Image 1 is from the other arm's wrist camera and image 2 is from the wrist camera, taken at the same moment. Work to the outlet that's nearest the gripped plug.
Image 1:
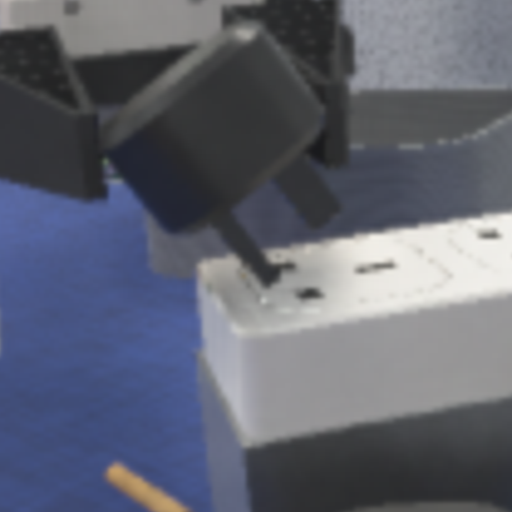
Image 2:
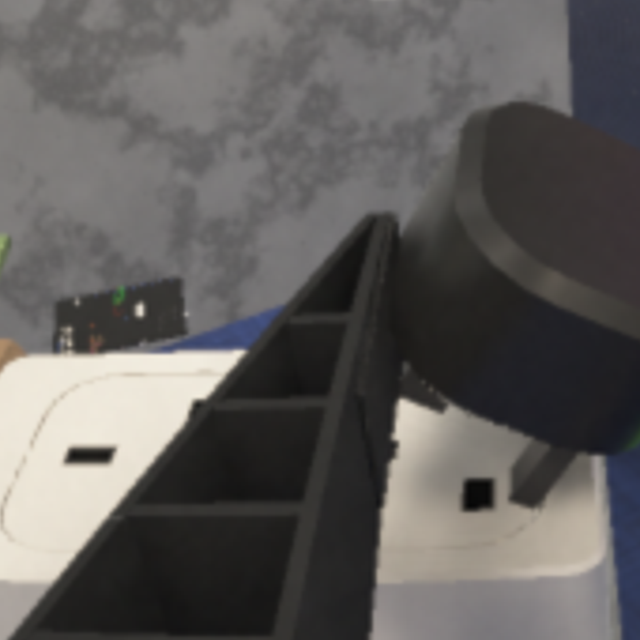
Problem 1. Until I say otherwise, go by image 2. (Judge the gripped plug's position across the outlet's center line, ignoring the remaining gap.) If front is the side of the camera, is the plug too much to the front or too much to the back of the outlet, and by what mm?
Too much to the front, 2.6 mm.

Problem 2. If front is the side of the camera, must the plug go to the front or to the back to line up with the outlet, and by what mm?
To the back, 2.6 mm.

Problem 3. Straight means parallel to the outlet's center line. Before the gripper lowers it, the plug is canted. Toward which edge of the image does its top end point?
Right

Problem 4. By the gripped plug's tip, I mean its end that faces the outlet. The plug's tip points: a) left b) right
a

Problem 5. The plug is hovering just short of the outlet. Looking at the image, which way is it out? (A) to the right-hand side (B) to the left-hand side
A

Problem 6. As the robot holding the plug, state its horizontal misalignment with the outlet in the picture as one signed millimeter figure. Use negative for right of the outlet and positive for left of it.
-7.6 mm

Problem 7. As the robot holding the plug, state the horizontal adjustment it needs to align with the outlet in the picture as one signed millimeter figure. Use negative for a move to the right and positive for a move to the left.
+7.6 mm

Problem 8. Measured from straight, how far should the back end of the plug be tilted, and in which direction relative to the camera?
11°, away from the camera
